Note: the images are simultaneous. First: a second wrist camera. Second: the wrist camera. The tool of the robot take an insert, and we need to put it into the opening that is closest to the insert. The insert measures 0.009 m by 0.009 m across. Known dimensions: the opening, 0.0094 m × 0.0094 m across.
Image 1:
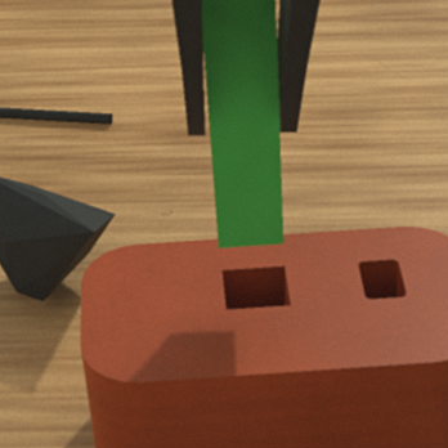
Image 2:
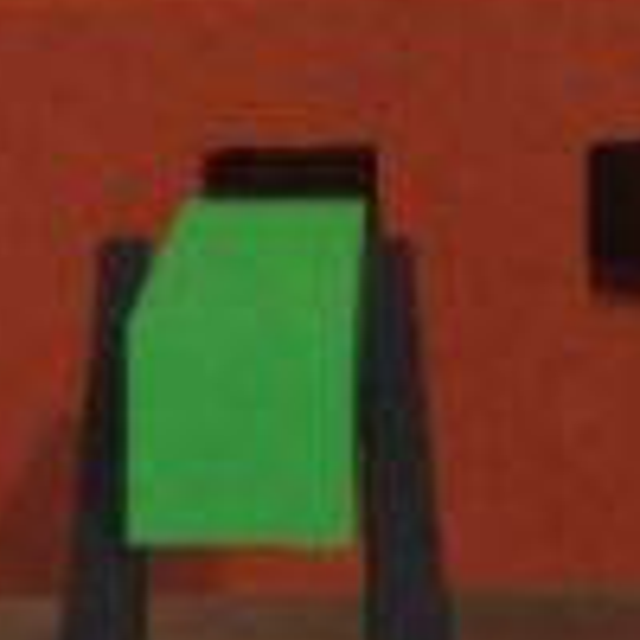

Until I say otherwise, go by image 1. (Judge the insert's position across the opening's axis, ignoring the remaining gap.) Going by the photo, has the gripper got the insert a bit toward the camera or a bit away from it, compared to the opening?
A bit toward the camera, 1 mm.

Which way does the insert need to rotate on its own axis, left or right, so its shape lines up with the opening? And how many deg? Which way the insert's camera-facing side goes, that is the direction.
2° right

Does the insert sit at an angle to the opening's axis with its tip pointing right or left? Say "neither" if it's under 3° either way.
neither

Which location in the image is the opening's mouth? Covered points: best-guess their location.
(255, 287)

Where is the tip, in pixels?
(249, 226)

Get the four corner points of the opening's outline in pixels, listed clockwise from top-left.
(221, 270), (284, 265), (290, 305), (226, 309)

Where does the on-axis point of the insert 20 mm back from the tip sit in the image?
(242, 99)

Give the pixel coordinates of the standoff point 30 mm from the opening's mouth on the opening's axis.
(251, 105)

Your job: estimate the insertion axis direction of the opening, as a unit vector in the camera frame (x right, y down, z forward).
[0.04, 0.69, 0.72]

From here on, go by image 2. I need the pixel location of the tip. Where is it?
(275, 291)

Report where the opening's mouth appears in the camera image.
(291, 235)

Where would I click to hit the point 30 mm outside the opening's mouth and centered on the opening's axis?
(287, 318)

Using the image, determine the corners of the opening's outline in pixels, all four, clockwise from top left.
(199, 149), (377, 144), (383, 320), (205, 326)

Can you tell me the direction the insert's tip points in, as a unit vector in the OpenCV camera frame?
[0.04, -0.05, 1.00]

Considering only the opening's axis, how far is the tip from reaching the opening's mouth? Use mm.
12 mm

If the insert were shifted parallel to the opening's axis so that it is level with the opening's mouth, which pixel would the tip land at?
(277, 259)

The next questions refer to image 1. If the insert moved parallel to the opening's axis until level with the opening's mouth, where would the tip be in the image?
(251, 293)

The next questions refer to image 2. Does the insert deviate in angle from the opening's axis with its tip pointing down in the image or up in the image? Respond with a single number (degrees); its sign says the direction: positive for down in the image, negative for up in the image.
0
